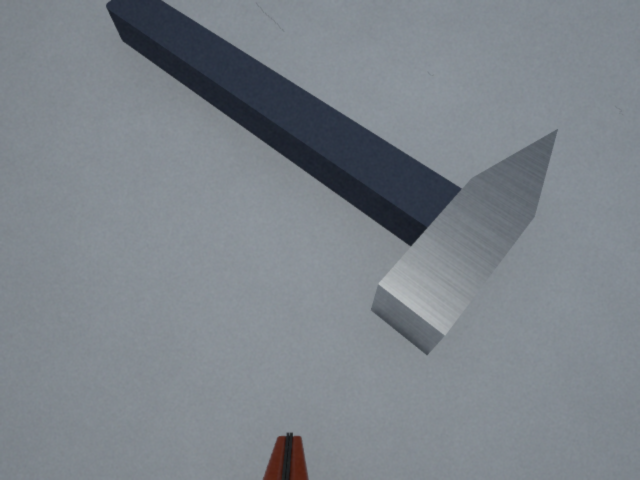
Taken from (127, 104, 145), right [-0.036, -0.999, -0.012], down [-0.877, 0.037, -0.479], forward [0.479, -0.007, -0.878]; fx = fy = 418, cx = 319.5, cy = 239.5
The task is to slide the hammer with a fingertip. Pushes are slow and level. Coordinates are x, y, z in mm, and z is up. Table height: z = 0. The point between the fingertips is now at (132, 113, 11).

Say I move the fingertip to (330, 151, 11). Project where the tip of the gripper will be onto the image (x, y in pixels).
(215, 21)

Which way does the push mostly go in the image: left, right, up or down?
up

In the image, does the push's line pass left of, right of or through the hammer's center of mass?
Left of it

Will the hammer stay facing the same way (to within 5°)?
No.
